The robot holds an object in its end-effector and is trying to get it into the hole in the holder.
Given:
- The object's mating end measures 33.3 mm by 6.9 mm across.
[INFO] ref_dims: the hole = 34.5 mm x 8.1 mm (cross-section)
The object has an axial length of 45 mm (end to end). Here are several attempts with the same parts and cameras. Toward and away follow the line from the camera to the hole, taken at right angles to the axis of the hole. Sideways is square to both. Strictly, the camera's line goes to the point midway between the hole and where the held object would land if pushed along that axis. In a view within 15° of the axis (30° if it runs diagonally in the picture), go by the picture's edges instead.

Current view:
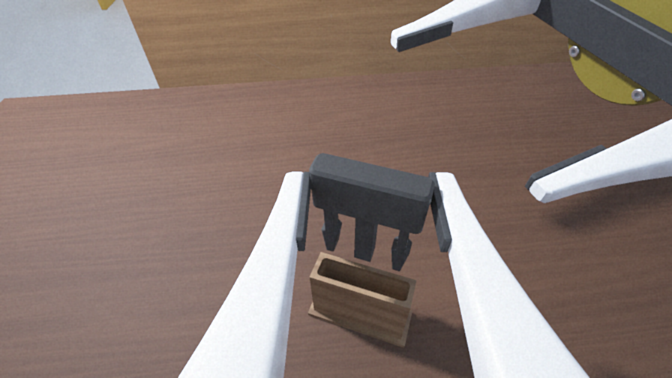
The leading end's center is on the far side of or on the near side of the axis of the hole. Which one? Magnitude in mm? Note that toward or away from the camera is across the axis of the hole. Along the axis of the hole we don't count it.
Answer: far side, 11 mm
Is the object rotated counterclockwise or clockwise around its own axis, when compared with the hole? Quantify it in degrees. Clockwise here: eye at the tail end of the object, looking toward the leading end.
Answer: 0°
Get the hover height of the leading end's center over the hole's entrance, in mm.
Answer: 0 mm

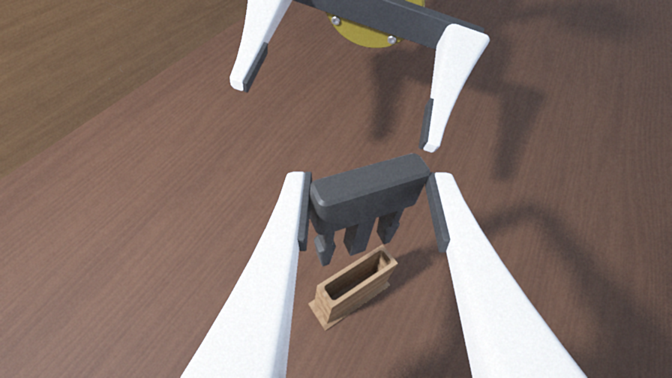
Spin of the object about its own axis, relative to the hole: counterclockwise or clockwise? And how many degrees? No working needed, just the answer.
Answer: clockwise, 12°
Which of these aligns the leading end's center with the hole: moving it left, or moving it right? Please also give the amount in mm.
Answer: right, 6 mm
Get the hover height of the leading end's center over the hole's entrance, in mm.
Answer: 27 mm

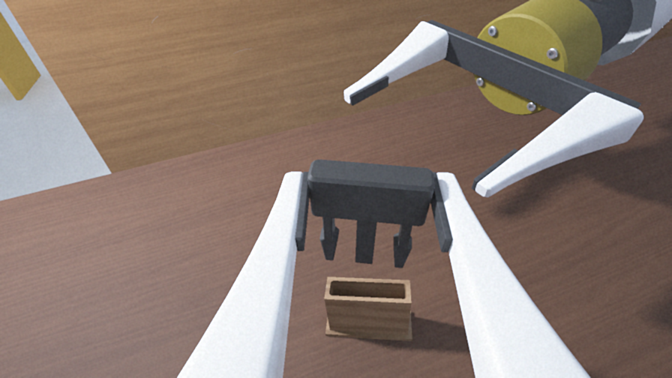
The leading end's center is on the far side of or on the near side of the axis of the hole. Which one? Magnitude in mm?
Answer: near side, 4 mm
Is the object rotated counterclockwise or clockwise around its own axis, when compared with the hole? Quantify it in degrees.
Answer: clockwise, 2°
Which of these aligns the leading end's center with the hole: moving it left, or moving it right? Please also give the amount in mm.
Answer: right, 1 mm
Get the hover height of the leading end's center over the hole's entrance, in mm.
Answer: 29 mm

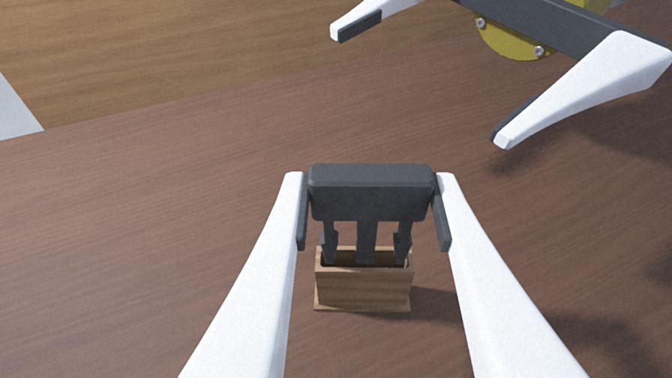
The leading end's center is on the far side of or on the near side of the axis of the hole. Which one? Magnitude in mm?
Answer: 0 mm
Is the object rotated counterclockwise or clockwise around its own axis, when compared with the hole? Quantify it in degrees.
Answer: 0°
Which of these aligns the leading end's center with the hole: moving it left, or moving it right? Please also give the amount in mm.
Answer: 0 mm
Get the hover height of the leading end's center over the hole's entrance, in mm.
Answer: 2 mm

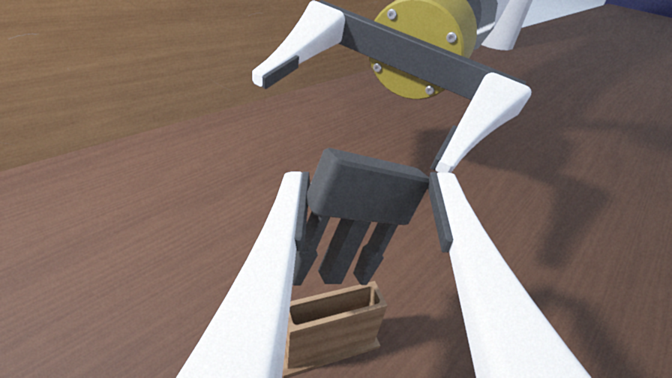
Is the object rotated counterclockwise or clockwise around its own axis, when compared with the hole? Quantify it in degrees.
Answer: counterclockwise, 1°
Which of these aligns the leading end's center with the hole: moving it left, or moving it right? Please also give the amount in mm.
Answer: right, 4 mm
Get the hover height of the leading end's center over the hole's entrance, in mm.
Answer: 15 mm
